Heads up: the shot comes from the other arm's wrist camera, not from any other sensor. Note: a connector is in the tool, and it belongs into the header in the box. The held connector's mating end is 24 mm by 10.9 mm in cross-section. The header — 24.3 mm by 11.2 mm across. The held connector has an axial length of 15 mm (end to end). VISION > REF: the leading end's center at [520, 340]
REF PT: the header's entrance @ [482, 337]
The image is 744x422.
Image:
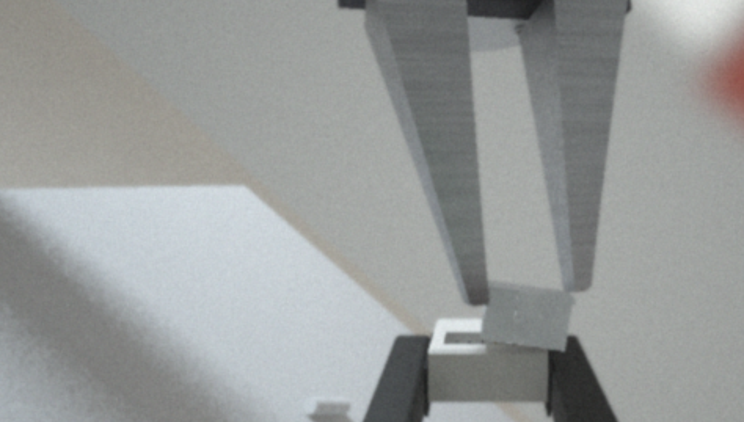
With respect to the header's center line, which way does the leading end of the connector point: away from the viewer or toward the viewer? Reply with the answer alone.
Toward
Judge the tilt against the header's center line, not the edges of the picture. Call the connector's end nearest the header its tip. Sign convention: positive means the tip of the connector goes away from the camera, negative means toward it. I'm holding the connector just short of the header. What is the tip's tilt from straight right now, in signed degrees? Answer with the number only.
-4
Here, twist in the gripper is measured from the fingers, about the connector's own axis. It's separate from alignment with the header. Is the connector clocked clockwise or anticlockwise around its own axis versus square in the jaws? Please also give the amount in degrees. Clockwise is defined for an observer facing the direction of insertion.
18° clockwise
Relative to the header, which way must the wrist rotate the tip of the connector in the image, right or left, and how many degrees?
Right, 8 degrees
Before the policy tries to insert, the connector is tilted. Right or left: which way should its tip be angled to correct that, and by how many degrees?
Right, 8 degrees
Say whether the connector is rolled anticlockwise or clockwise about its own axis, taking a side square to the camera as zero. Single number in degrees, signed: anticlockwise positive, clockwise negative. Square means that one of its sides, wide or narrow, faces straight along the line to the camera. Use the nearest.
8
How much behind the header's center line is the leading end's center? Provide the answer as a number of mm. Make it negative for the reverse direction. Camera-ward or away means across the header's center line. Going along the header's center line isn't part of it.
-9.2
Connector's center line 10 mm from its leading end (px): [525, 306]
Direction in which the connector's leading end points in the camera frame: [-0.14, 0.99, 0.05]
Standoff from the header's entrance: 2.9 mm
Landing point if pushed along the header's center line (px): [520, 349]
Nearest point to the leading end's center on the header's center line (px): [482, 329]
